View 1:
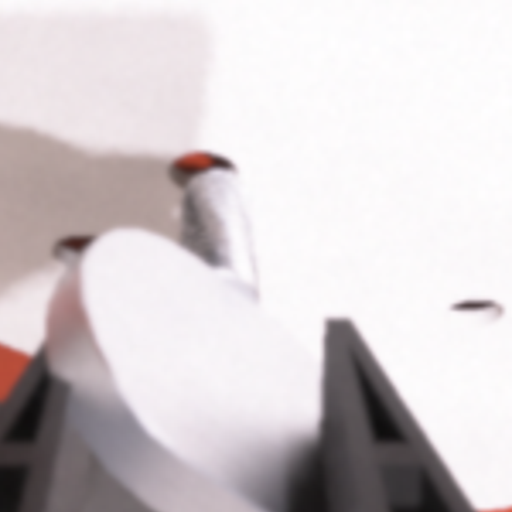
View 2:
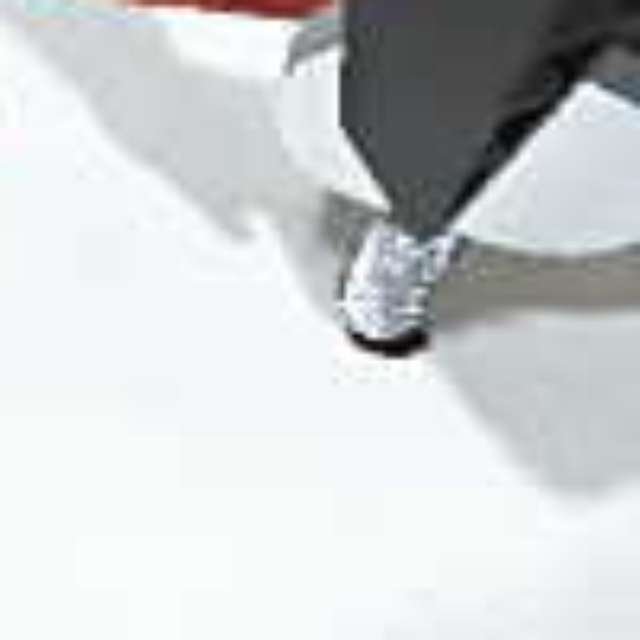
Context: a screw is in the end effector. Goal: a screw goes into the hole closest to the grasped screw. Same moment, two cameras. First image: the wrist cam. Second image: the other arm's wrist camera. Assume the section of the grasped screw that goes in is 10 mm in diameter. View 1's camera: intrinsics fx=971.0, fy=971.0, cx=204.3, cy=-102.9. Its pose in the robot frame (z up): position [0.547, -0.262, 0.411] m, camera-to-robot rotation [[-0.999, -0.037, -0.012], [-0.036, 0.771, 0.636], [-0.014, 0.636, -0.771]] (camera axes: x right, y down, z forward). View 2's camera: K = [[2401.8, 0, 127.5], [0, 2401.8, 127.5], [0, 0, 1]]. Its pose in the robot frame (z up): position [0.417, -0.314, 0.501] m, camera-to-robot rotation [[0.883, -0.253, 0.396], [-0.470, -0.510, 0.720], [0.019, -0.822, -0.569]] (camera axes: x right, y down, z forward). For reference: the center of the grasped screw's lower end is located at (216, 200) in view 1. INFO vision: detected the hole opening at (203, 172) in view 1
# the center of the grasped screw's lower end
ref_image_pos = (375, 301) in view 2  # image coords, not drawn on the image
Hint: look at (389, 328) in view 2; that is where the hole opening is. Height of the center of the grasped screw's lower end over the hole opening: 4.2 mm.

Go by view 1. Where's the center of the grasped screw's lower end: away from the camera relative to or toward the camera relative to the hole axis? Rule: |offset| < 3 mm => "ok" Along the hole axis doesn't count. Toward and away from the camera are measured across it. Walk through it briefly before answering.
View 1: leading end at (216, 200), hole at (203, 172)
View 2: leading end at (375, 301), hole at (389, 328)
Let g be the gap along the axis, d the offset away from view 1's camera, and s the offset to the right in view 1
s ≈ 1.9 mm
In view 1 it looks 3.7 mm out along the axis: 0.82 g + 0.57 d = 3.7
In view 2 it looks -1.8 mm across the axis (right is positive): -0.63 d - 0.78 s = -1.8
Solving: g = 4.2 mm, d = 0.5 mm
=> ok
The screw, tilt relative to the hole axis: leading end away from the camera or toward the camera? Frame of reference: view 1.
Away
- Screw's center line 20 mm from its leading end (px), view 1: (218, 297)
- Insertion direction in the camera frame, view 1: [0.01, -0.64, 0.77]
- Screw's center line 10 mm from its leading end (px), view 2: (403, 256)
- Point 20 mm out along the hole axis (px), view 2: (404, 183)
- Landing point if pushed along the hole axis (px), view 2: (372, 330)
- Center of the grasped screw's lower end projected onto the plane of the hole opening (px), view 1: (216, 174)
